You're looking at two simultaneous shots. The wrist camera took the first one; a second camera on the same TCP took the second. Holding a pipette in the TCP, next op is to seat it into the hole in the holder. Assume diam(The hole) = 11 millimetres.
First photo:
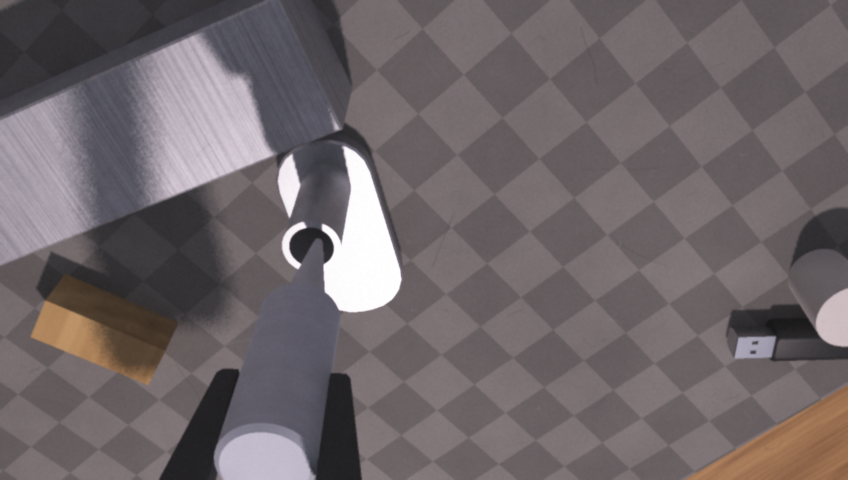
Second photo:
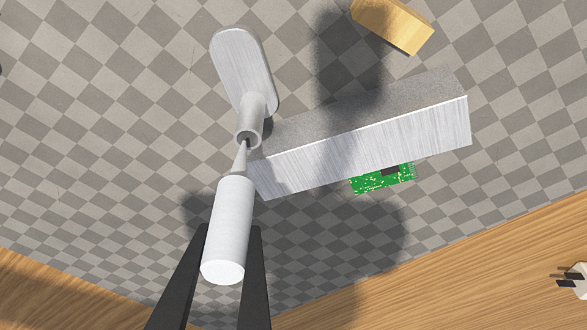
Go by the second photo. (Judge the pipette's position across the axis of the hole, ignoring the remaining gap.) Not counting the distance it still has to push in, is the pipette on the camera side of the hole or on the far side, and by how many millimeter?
On the far side, 1.8 mm.
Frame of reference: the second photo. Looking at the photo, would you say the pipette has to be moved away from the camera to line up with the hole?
No
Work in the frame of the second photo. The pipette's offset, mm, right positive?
-1.4 mm
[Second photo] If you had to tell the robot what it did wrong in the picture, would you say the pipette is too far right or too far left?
I'd say it's too far left.
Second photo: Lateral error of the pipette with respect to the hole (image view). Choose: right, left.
Left
